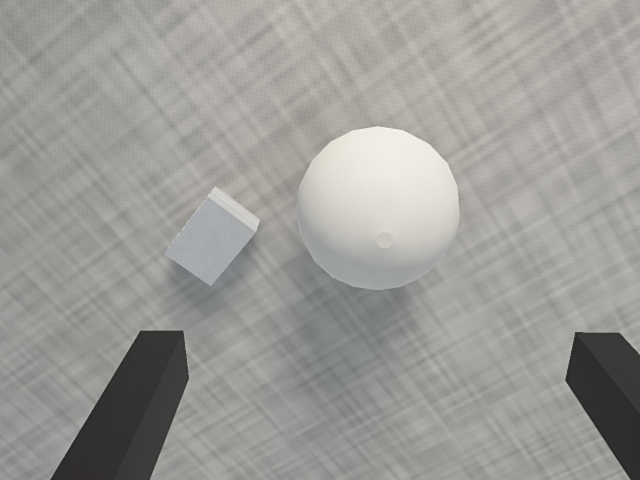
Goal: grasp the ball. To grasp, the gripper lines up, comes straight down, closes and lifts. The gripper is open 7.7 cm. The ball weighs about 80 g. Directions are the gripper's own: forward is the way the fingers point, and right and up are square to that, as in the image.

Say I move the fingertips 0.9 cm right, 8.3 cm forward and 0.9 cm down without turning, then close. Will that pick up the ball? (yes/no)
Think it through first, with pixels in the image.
Open fingertips: [271, 237] and [489, 237]
Their height above the table: 5.6 cm
Way in: clear.
The fingers overlap it by 0.8 cm from their tips.
They meet a corner or a slope.
That's too steep for friction to hold.
Answer: no
